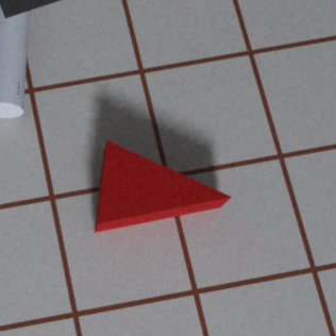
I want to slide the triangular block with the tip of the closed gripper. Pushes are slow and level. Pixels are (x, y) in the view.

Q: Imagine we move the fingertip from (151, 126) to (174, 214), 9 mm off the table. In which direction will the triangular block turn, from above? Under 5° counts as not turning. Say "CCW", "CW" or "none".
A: CW

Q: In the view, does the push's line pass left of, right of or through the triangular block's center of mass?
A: Right of it

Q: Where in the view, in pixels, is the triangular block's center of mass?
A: (142, 192)

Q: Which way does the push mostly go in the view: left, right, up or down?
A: down
